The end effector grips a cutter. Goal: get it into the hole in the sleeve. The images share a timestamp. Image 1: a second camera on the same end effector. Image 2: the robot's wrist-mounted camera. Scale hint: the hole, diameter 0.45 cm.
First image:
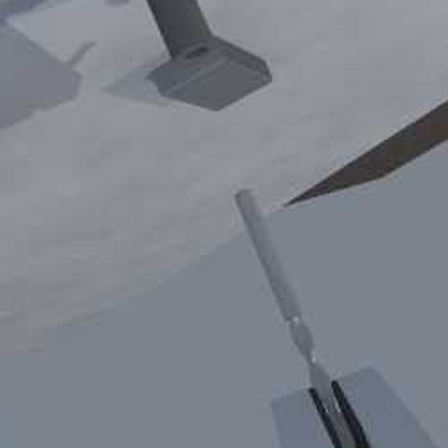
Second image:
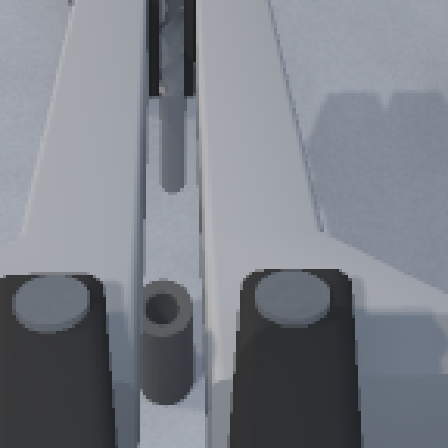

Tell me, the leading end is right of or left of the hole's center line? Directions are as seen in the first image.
Left
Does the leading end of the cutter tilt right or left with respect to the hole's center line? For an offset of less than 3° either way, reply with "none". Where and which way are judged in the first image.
none
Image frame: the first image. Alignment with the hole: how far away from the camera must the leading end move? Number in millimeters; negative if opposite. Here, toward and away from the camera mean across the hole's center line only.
-3.1
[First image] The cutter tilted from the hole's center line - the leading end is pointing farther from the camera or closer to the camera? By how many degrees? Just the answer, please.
4° farther
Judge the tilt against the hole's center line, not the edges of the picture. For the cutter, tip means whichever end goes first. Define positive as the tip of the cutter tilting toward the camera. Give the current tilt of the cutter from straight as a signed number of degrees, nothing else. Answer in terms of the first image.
-4
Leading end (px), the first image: (242, 192)
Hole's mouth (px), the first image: (195, 54)
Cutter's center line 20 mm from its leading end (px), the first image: (288, 305)
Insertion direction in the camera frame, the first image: [-0.34, -0.90, 0.27]
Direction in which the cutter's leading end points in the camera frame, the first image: [-0.30, -0.90, 0.33]
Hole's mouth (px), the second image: (162, 307)
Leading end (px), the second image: (172, 183)
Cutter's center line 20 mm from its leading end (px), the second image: (172, 94)
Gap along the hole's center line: 24.5 mm
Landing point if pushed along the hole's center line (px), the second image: (176, 284)
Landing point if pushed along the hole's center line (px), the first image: (186, 65)
